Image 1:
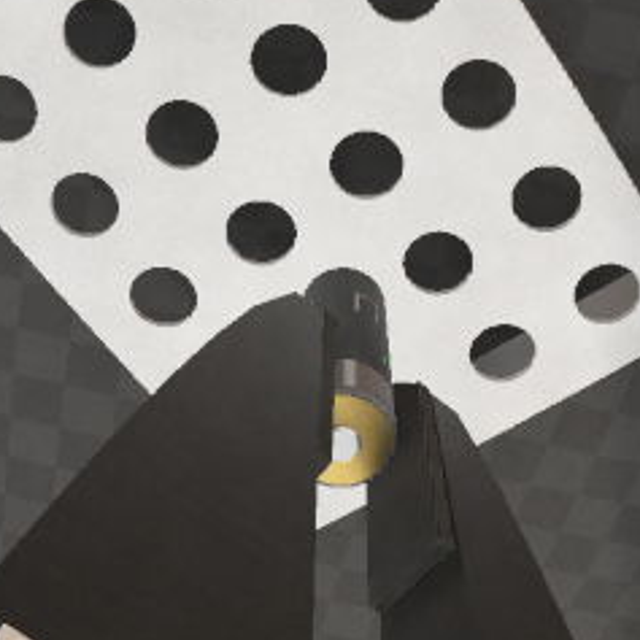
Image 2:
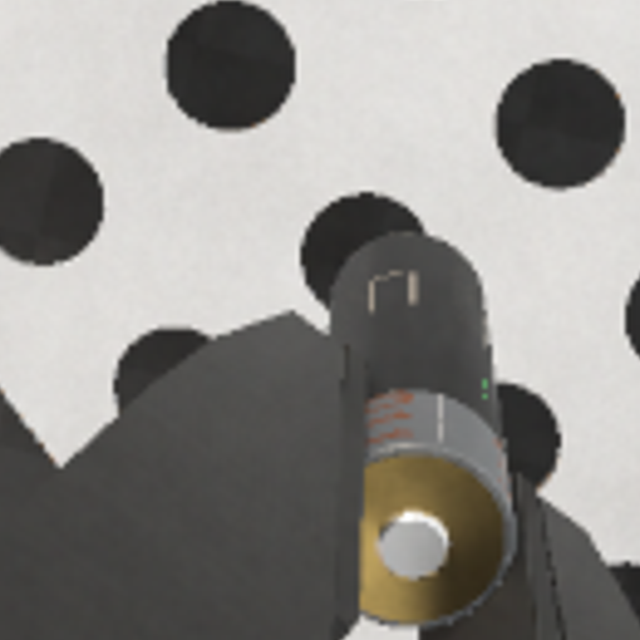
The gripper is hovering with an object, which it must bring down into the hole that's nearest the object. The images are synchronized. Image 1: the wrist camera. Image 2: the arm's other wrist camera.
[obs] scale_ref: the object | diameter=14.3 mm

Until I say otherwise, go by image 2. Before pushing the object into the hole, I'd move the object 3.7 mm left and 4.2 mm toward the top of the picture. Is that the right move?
Not yet. That move goes the wrong way. Swing the object's tail end 9 deg toward the top of the picture, pivoting on its tip. Shift the object 3.7 mm left and 4.2 mm toward the bottom of the picture. Then slide it straight in.
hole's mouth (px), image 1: [366, 165]
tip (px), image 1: [343, 306]
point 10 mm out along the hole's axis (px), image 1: [366, 183]
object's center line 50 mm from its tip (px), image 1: [340, 441]
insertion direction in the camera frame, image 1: [0.02, -0.53, 0.85]
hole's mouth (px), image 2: [366, 258]
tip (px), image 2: [407, 304]
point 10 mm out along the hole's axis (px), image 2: [366, 271]
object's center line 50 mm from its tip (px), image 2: [412, 540]
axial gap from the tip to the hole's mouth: 55.3 mm
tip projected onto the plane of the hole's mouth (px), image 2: [396, 223]
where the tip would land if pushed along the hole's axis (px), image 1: [349, 183]
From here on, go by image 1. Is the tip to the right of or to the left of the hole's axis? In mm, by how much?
left, 3.6 mm
